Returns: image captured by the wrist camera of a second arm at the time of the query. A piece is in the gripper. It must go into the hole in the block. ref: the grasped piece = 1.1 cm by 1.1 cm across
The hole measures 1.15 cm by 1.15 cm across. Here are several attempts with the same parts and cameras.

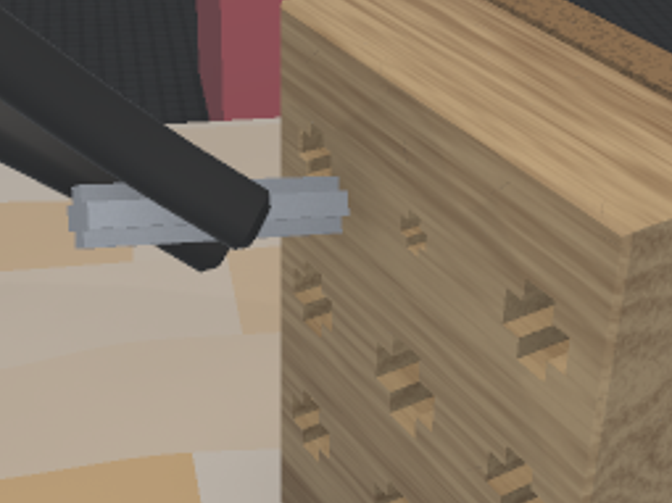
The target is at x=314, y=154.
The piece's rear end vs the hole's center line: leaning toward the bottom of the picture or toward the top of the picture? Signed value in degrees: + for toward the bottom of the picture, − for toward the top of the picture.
-11.7

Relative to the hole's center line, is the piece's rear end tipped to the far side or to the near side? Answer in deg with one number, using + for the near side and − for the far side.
2.3

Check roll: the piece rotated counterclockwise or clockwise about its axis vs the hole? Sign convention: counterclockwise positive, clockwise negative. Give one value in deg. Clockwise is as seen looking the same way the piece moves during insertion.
30.7
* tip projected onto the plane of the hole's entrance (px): x=340, y=203

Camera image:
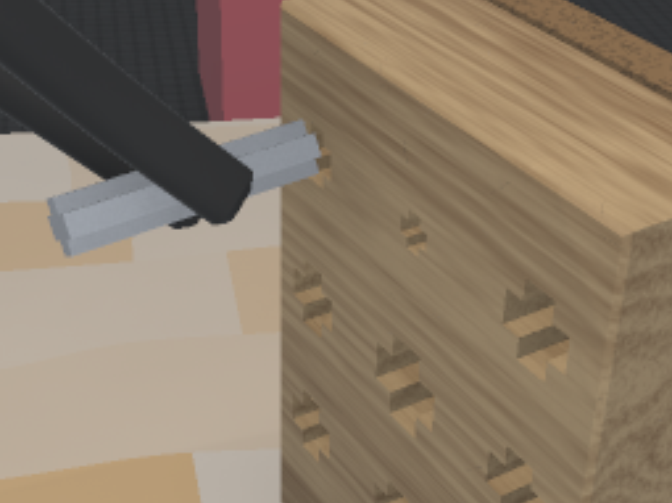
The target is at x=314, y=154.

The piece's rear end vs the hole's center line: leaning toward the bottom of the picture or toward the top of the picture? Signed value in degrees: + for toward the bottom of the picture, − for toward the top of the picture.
3.1

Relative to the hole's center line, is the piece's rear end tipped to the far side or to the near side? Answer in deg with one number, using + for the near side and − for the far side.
-1.9

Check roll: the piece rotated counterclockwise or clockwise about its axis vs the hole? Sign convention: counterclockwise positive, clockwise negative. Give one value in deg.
29.8
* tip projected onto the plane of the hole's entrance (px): x=314, y=145

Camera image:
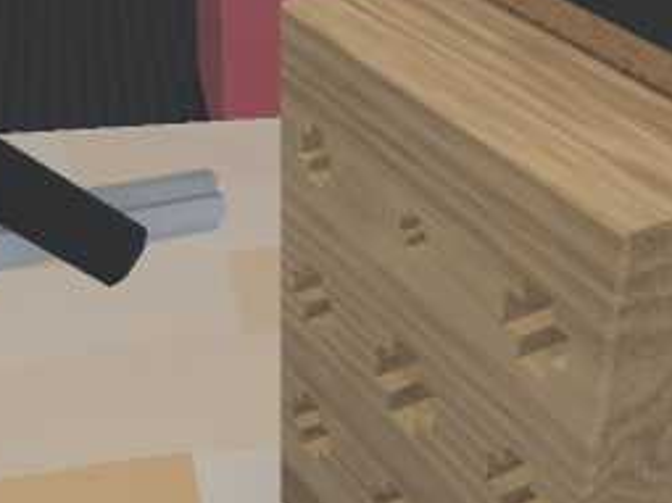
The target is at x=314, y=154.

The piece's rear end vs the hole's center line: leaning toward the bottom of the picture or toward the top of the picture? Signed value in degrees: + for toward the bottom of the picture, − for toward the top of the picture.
-4.9

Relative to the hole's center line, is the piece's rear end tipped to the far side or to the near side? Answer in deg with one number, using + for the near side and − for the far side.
-2.2

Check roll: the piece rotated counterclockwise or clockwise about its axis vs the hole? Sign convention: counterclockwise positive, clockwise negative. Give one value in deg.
10.5
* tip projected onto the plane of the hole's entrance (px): x=313, y=171

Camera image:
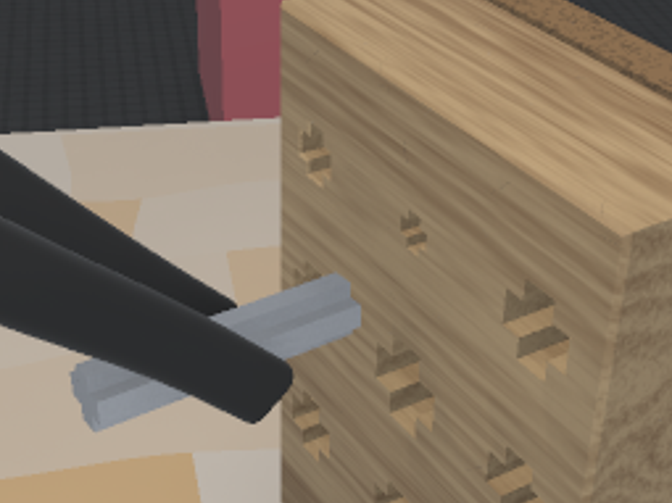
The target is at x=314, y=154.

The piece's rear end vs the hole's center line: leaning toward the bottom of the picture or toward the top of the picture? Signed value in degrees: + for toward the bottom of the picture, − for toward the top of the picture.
1.5

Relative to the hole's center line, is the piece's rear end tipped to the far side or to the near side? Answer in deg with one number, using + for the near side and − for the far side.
0.8

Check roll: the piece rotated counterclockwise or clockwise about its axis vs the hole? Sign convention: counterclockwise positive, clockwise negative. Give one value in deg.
5.1
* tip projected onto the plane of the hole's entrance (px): x=391, y=287

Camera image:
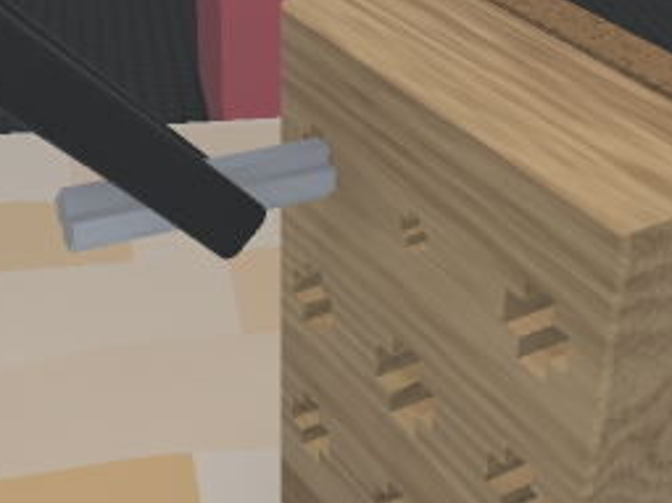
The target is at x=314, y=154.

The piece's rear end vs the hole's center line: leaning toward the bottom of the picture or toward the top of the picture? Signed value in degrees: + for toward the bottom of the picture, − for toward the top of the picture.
-3.1

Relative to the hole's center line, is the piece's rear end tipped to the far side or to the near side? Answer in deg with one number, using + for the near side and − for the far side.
-4.5

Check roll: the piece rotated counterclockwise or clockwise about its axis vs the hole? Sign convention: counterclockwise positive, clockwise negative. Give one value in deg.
0.0
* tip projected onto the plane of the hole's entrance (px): x=325, y=166

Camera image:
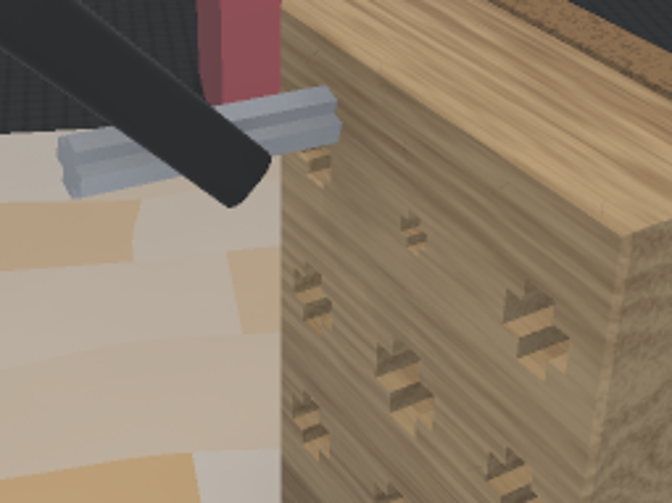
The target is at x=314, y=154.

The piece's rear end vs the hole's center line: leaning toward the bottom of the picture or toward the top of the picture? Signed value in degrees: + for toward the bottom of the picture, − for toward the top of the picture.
-2.1

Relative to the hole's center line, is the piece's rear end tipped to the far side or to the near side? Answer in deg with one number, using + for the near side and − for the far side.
0.2

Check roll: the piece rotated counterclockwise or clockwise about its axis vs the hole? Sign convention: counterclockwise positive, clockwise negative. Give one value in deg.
-16.0
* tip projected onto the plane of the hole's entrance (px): x=327, y=114

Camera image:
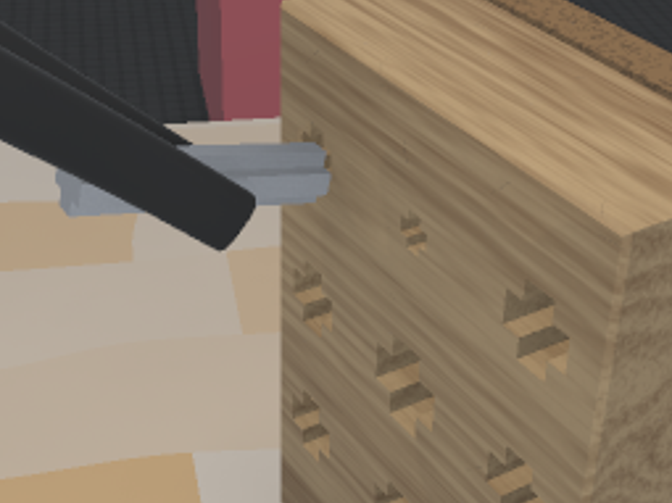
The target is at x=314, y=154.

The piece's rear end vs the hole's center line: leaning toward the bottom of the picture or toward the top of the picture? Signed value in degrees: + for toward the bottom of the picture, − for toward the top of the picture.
-10.8

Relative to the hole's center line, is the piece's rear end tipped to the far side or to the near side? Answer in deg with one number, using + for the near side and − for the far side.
6.5

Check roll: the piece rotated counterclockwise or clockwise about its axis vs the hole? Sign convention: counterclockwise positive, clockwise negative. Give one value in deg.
0.0
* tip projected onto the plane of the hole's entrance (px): x=320, y=170
